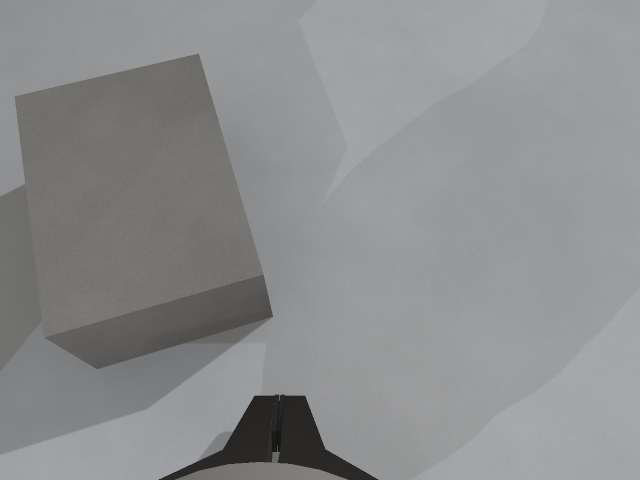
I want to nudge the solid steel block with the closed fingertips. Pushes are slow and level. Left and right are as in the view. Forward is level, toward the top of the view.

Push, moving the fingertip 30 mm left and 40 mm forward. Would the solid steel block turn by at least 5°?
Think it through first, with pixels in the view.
The push goes from [280, 404] to [191, 277].
In the view, it goes mostly up.
The center of mass is at [148, 210]. Projected to the push's height, it's at [156, 224].
The push's line passes through the center of mass.
Pushing up, through the center of mass, slides it with almost no turn.
Answer: No
